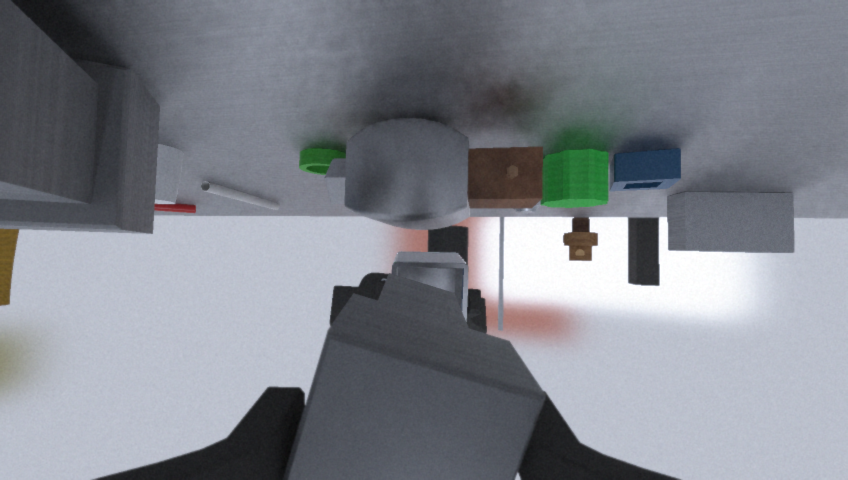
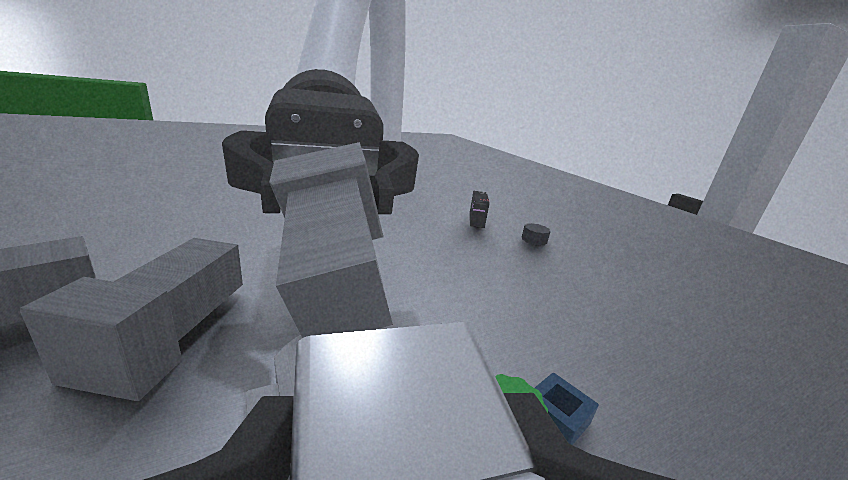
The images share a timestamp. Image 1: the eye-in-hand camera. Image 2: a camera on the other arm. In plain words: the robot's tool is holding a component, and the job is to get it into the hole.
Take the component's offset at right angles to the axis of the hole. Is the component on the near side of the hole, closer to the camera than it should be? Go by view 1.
Yes
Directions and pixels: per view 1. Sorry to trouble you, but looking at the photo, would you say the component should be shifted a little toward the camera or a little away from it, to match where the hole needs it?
away
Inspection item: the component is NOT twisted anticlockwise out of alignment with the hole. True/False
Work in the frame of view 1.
True
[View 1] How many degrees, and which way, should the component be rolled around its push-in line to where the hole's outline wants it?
15.9° counterclockwise.
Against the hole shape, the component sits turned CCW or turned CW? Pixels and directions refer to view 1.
CW
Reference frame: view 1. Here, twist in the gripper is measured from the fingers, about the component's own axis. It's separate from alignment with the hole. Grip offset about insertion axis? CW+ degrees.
+16.3°
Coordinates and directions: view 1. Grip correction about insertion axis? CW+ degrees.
-16.3°
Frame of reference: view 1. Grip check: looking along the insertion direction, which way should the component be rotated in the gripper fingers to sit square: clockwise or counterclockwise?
Counterclockwise
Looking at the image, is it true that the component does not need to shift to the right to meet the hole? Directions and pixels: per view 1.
No
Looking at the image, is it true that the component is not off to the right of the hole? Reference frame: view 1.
Yes
